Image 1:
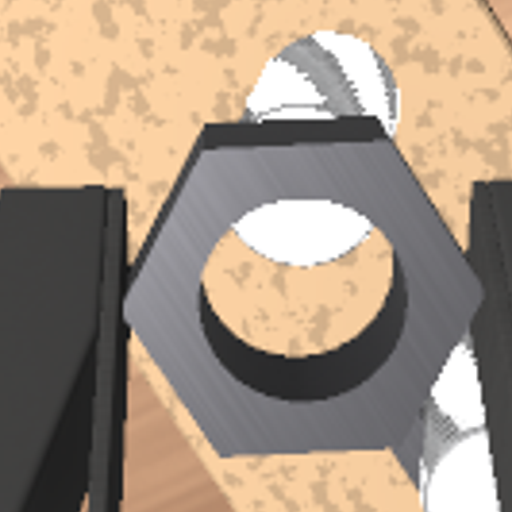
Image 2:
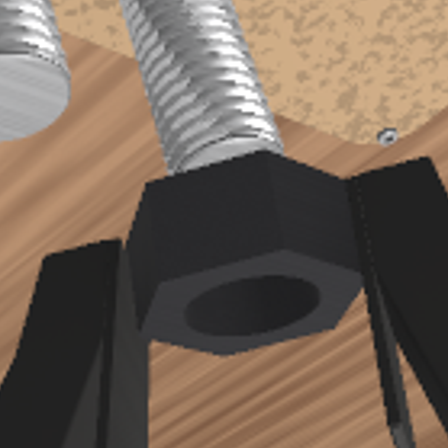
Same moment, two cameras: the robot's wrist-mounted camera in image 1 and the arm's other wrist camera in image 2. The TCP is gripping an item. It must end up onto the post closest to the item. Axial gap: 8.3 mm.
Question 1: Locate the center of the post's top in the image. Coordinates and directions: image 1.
[300, 187]
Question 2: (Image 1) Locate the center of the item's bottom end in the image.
[297, 263]
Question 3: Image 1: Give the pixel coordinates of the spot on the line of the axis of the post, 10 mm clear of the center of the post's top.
[291, 214]
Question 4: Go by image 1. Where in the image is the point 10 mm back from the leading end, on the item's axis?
[301, 290]
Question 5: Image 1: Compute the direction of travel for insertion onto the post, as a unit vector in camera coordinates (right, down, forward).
[0.10, -0.25, 0.96]
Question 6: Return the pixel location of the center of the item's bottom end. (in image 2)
[235, 210]
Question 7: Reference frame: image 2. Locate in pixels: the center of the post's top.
[230, 176]
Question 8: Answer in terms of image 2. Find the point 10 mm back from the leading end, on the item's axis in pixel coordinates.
[247, 281]
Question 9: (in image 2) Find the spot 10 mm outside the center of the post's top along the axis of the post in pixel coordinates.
[250, 237]
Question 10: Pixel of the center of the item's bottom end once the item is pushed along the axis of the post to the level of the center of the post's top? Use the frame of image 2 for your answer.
[218, 158]
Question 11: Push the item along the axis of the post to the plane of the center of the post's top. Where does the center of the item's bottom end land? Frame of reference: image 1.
[304, 237]
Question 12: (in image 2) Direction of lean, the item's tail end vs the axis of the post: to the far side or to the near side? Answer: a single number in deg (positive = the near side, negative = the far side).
-3.3
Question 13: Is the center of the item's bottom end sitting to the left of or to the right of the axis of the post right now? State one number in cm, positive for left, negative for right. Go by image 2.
0.08
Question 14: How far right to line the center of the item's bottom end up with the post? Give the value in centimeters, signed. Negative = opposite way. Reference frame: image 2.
0.08
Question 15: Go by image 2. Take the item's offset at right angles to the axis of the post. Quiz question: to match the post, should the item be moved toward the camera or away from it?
Away from it
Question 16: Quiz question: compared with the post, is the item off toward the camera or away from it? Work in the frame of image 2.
Toward it
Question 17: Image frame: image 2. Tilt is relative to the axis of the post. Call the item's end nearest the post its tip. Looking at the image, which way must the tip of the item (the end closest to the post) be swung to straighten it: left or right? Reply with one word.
left
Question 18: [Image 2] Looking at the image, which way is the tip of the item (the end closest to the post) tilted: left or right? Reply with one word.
right
